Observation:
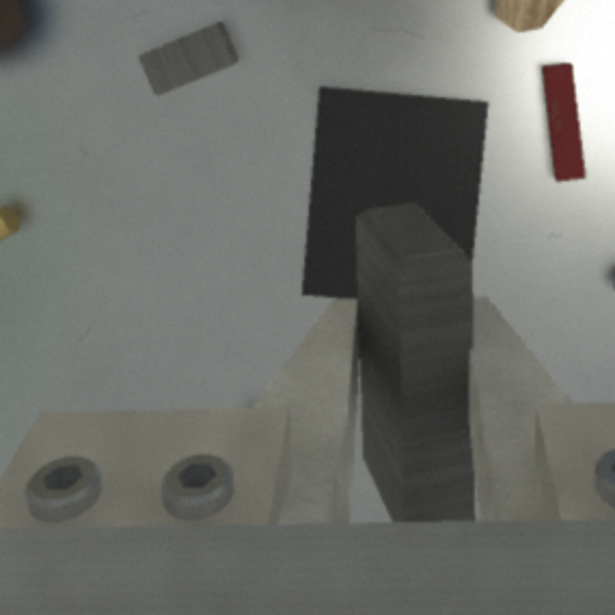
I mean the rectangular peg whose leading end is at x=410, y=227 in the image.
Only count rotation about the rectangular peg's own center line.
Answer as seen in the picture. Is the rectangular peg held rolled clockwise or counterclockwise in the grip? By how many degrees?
17.9° counterclockwise

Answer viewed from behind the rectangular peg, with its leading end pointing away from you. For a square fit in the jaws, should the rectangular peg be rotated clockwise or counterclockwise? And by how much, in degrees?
17.9° counterclockwise

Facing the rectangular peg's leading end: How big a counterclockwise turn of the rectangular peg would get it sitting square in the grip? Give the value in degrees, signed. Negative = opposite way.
-17.9

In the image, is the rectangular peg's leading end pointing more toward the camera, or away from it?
Toward

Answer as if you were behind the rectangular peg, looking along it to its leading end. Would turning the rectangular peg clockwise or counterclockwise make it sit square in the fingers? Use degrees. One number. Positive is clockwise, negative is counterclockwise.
-17.9
